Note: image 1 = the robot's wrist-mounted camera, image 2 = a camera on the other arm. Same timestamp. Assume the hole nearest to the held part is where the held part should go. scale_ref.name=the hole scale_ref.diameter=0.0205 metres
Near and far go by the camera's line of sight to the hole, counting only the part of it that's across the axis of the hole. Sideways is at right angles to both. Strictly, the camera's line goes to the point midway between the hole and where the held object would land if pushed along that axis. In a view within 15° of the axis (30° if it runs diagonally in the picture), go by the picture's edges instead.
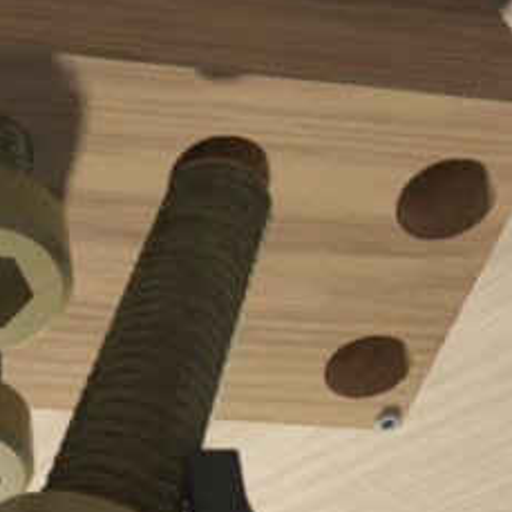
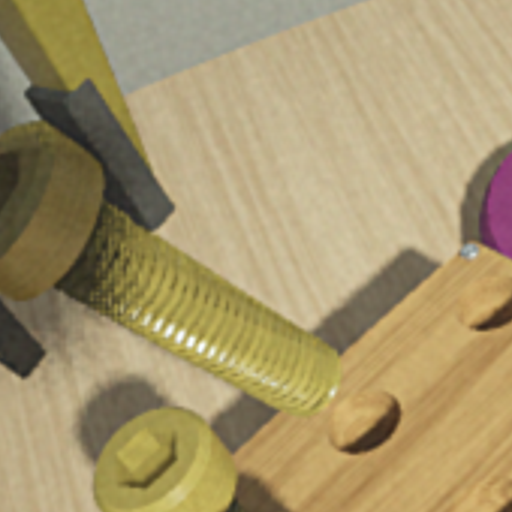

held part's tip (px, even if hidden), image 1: (219, 201)
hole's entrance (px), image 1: (219, 179)
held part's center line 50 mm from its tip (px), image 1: (154, 387)
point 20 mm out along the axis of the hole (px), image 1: (237, 242)
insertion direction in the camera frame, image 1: [-0.05, -0.68, 0.73]
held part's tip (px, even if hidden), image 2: (311, 381)
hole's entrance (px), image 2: (363, 421)
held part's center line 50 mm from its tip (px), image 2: (171, 300)
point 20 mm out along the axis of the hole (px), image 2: (334, 371)
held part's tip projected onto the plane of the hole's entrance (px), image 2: (336, 422)
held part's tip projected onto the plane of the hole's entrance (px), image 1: (205, 150)
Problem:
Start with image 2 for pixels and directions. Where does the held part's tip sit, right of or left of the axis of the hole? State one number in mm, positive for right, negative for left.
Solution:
-6
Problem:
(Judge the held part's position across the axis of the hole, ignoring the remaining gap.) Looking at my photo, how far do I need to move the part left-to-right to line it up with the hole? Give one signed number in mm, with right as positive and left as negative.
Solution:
+6 mm
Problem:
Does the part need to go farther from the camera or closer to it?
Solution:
Closer to the camera, by 5 mm.
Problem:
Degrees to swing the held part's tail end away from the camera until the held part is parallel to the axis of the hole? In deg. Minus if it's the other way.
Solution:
8
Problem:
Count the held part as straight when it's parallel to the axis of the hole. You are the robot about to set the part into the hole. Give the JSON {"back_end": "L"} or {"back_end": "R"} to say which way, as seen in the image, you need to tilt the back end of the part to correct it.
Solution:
{"back_end": "R"}
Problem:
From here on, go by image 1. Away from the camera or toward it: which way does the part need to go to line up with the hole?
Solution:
away
